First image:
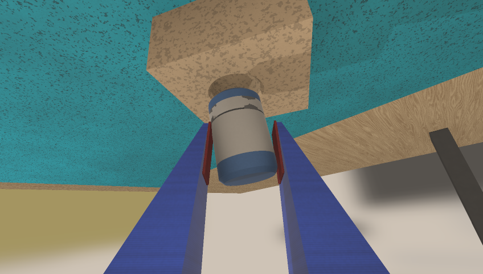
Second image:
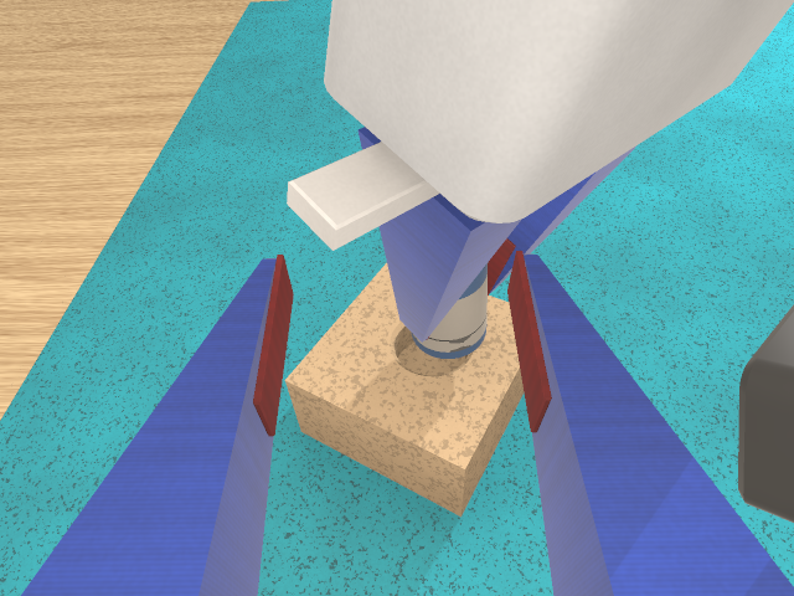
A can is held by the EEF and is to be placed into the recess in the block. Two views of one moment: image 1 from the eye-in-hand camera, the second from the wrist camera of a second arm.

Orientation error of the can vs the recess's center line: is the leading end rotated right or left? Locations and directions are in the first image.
Left

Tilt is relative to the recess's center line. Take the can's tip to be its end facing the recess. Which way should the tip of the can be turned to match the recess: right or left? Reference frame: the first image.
Right

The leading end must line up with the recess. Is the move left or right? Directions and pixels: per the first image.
Right

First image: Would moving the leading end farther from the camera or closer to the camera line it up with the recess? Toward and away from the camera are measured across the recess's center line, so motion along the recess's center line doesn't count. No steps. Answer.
Farther
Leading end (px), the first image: [233, 101]
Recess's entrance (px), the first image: [236, 92]
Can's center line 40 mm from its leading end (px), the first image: [249, 176]
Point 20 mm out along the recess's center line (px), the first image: [239, 123]
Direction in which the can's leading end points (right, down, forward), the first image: [-0.19, -0.90, 0.38]
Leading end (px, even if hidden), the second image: [448, 330]
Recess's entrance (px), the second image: [431, 342]
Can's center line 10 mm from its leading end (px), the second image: [447, 313]
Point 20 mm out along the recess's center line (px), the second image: [431, 306]
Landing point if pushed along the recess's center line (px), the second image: [448, 348]
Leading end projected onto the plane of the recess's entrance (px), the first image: [232, 85]

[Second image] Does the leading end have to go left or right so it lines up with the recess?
Left

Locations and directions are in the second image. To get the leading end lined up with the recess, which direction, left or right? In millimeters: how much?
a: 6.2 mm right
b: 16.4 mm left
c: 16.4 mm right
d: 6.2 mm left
d
